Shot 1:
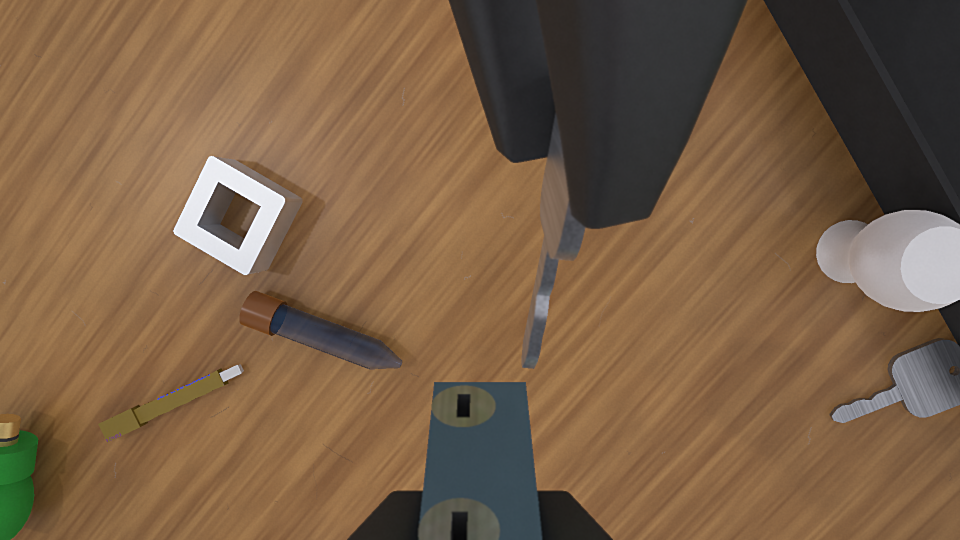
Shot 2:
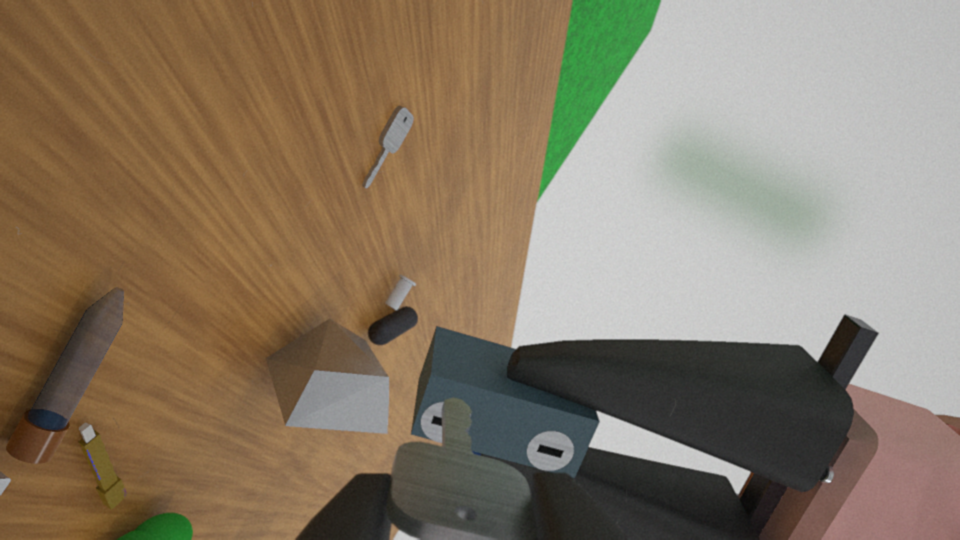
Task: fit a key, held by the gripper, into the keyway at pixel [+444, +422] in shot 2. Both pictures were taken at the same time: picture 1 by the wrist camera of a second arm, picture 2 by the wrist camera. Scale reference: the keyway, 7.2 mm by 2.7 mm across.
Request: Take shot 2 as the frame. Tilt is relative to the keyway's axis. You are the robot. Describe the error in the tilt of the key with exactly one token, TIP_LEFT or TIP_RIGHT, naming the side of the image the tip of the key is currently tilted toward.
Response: TIP_LEFT
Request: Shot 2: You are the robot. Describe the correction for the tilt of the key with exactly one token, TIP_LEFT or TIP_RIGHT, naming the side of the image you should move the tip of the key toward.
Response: TIP_RIGHT
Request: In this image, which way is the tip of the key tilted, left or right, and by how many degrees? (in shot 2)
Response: Left, 2 degrees
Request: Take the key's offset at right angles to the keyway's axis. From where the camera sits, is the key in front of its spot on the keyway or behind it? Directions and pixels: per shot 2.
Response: in front
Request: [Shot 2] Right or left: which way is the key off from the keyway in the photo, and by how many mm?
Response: Right, 3 mm
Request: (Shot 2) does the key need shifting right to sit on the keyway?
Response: no
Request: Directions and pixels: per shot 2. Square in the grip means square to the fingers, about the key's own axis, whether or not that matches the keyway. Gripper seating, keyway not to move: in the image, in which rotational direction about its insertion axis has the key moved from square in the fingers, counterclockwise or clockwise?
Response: Clockwise
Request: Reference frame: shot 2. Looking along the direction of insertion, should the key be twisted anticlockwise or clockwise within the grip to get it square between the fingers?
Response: anticlockwise
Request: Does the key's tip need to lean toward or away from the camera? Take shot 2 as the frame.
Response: It needs to lean toward the camera.
